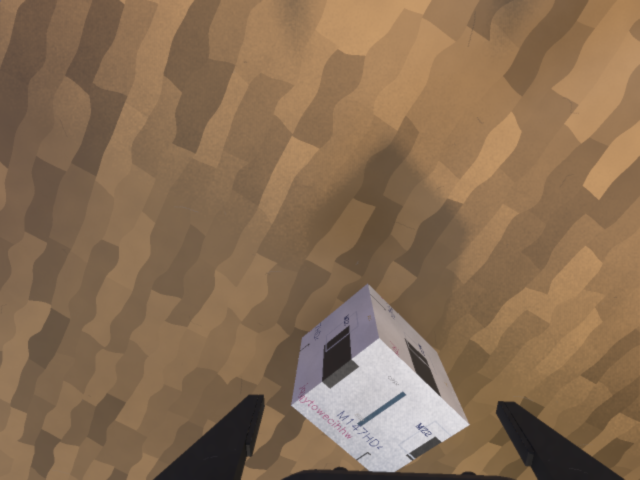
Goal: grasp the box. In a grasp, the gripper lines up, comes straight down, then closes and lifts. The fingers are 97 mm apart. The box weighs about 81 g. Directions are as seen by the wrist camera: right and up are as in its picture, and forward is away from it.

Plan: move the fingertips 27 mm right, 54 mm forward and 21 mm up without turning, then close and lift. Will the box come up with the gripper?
No
